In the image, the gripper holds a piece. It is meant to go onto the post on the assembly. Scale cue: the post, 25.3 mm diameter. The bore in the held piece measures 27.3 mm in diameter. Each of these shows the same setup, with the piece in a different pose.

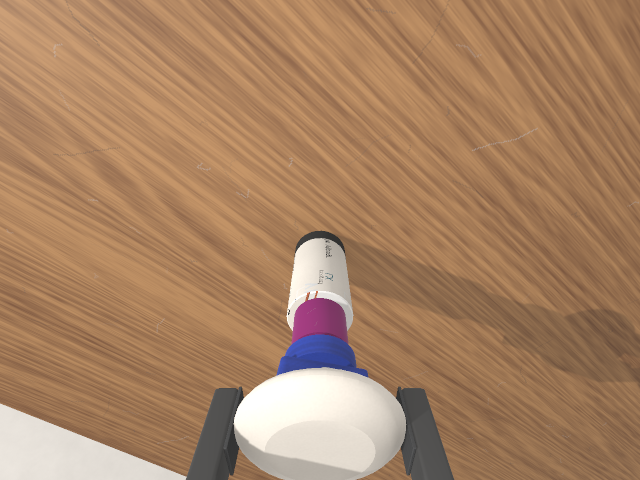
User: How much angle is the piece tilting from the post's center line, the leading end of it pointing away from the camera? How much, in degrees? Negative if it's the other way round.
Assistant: 0
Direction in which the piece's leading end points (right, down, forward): [0.00, -0.47, 0.88]

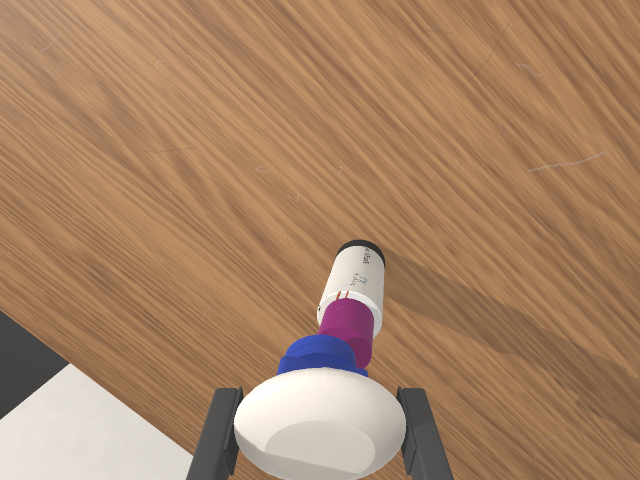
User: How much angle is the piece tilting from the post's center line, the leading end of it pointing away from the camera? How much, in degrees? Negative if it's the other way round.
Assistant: -3
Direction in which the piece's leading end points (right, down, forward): [0.00, -0.47, 0.88]

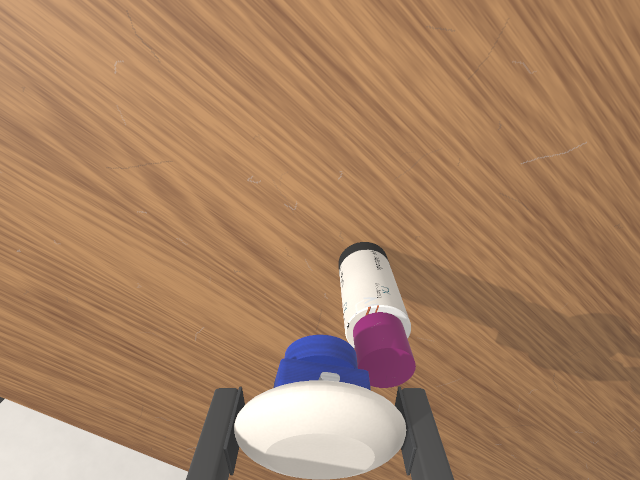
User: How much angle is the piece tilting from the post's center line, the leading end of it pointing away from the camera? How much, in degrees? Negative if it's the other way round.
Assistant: -7
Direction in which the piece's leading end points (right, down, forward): [0.01, -0.58, 0.82]

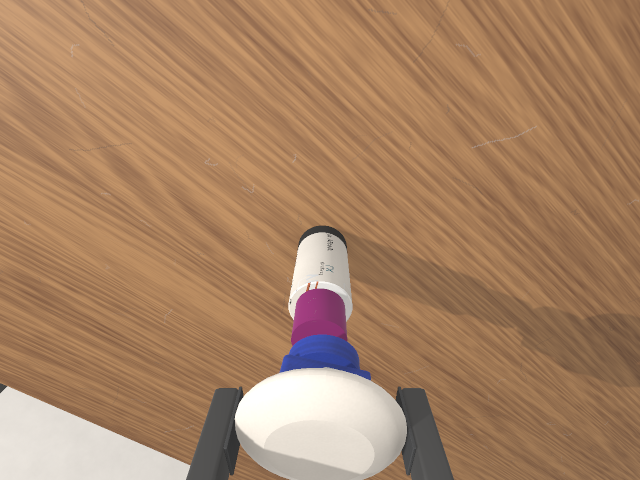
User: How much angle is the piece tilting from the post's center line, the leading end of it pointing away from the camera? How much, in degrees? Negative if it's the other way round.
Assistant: 0
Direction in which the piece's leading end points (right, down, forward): [0.05, -0.47, 0.88]

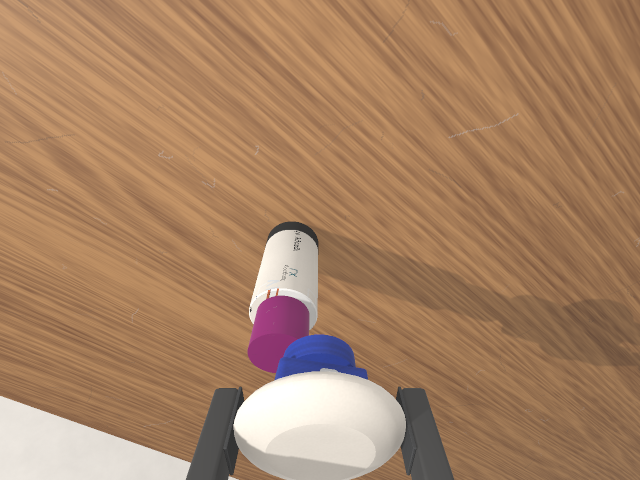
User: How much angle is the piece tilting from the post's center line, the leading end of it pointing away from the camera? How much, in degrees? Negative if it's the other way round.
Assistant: 2
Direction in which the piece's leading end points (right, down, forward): [-0.02, -0.50, 0.87]
